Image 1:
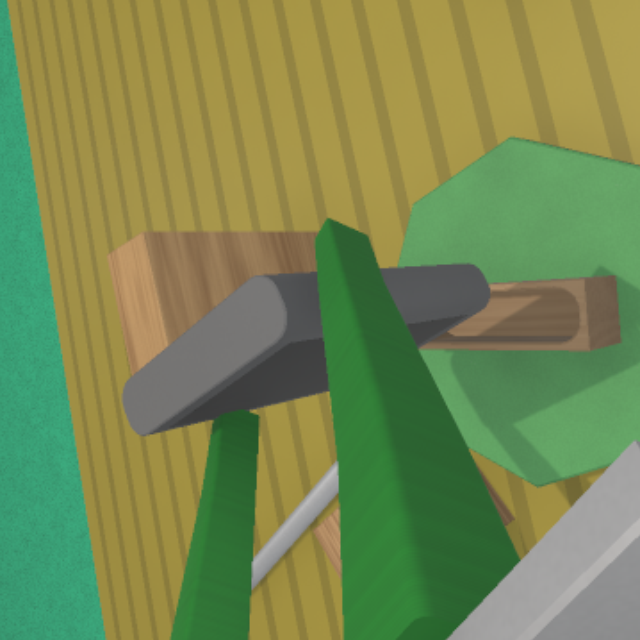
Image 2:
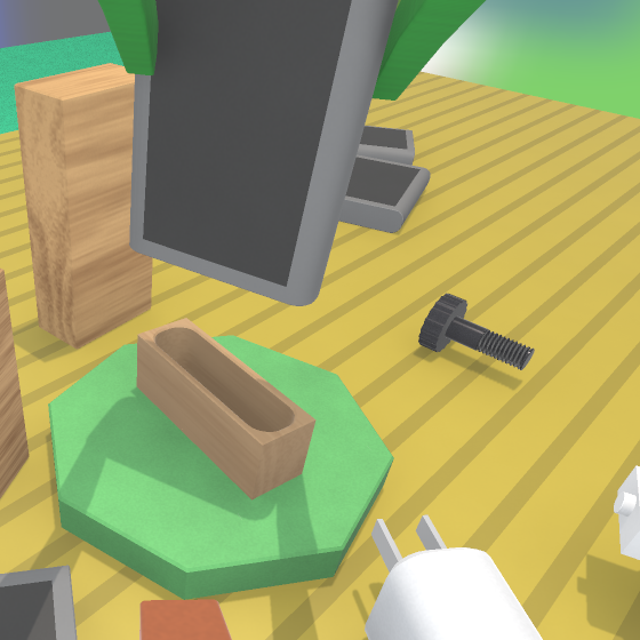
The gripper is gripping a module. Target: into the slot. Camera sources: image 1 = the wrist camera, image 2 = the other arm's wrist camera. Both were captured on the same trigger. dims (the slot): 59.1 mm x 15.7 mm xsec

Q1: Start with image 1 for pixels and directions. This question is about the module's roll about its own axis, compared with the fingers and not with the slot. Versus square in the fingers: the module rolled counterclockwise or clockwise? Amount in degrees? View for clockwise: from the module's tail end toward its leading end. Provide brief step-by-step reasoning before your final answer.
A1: Across its leading end, its midline runs from [396, 306] to [417, 349]
Square in the fingers, that would run from [391, 312] to [423, 343]
So it's rolled about 22° clockwise
Final answer: clockwise, 22°

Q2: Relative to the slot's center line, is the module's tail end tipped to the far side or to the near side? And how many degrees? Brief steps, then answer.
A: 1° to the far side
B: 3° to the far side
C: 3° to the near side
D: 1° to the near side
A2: Leading end at [407, 327]
50 mm back along its center line: [289, 347]
If it were straight, that would be at [281, 346]
The difference has a component of 7.1 px to the near side
At about 2.94 px/mm, that's 7.1 / 2.94 = 2.4 mm
Its tail end leans asin(2.4 / 50) = 3° that way, so its leading end points to the far side
Final answer: C

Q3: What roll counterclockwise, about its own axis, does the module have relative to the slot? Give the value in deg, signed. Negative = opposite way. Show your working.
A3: Across its leading end, its midline runs from [396, 306] to [417, 349]
Matched to the slot, that would run from [405, 303] to [408, 351]
So it's rolled about 26° counterclockwise
Final answer: 26

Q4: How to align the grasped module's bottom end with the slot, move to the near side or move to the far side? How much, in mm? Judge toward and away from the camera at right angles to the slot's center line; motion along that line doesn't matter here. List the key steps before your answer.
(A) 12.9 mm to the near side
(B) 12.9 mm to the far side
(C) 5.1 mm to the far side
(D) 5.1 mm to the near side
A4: Image 1: leading end at [407, 327], slot at [485, 317]
Image 2: leading end at [220, 267], slot at [219, 372]
Let g be the gap along the axis, d the offset away from image 1's camera, and s the offset downward in image 1
s ≈ -0.5 mm
In image 1 it looks 21.8 mm out along the axis: 0.51 g + 0.86 d = 21.8
In image 2 it looks 29.5 mm out along the axis: 0.8 g + 0.39 d - 0.45 s = 29.5
Solving: g = 34.1 mm, d = 5.1 mm
Final answer: D

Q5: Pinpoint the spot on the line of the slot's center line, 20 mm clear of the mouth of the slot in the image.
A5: [449, 323]

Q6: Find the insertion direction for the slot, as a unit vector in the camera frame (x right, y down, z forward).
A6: [0.71, -0.04, 0.70]

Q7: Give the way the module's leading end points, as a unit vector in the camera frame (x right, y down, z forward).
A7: [0.68, -0.04, 0.74]

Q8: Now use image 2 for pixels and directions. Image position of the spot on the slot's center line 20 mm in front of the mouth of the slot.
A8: [226, 318]

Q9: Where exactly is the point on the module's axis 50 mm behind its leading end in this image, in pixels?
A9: [247, 74]

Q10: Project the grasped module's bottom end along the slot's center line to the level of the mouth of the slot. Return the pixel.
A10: [209, 364]

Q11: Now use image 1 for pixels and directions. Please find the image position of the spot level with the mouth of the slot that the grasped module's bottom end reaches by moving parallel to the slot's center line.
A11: [470, 317]
